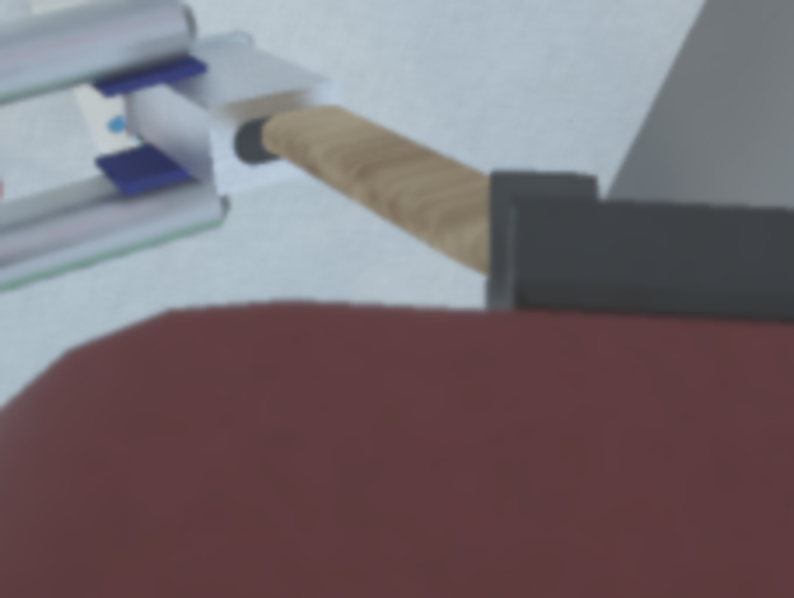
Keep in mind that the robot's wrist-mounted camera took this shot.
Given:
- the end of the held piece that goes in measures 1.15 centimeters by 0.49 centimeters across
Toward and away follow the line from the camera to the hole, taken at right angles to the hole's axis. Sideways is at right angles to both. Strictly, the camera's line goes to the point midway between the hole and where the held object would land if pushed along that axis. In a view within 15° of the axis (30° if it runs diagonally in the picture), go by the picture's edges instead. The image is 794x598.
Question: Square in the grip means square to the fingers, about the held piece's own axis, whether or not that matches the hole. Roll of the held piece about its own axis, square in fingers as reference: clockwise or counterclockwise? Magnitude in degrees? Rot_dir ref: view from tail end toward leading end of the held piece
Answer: counterclockwise, 1°

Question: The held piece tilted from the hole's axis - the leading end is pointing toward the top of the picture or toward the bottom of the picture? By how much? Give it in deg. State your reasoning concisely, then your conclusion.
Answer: Leading end at (293, 122)
30 mm back along its center line: (395, 176)
If it were straight, that would be at (395, 176)
The difference has a component of 0.0 px toward the bottom of the picture
At about 9.37 px/mm, that's 0.0 / 9.37 = 0.0 mm
Its tail end leans asin(0.0 / 30) = 0° that way
=> 0°
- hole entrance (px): (279, 137)
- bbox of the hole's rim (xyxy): [232, 109, 324, 165]
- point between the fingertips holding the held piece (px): (539, 228)
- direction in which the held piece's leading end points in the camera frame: [-0.40, -0.08, 0.91]
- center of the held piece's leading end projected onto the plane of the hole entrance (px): (291, 121)
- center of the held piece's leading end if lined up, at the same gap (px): (281, 138)
